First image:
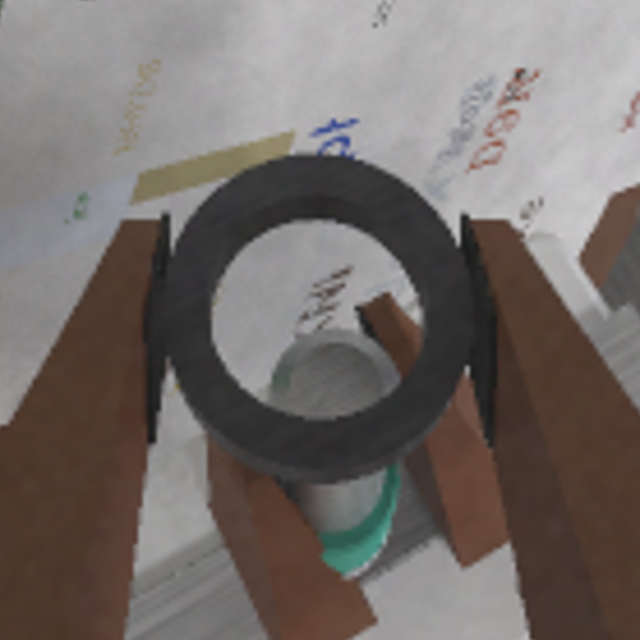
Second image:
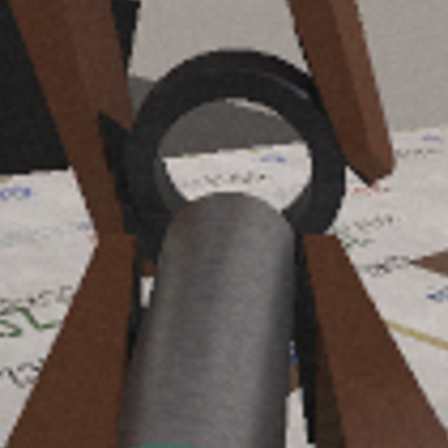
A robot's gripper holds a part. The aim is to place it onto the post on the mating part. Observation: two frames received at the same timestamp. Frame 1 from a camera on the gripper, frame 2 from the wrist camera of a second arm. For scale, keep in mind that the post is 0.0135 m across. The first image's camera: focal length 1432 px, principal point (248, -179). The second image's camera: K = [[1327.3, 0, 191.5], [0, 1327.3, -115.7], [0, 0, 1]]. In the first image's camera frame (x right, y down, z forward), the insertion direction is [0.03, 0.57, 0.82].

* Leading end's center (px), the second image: (233, 174)
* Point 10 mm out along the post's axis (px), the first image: (338, 366)
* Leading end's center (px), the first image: (316, 323)
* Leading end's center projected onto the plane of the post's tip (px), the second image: (217, 260)
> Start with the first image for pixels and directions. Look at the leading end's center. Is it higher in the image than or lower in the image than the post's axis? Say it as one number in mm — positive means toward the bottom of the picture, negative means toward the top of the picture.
-1.0
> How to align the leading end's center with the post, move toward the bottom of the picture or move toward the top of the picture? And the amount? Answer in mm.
1.0 mm down
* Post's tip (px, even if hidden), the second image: (232, 244)
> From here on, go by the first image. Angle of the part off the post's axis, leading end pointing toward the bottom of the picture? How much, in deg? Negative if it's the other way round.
0
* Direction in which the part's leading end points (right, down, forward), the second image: [-0.11, 0.21, -0.97]
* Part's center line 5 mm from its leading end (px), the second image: (237, 156)
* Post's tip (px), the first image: (336, 391)
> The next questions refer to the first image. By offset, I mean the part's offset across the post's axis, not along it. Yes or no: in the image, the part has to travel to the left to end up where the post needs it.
No
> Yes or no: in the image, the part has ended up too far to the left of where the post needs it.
Yes
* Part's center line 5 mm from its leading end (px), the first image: (317, 307)
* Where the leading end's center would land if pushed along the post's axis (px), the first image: (314, 381)
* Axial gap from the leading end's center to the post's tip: 21.0 mm
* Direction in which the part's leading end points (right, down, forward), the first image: [0.02, 0.56, 0.83]
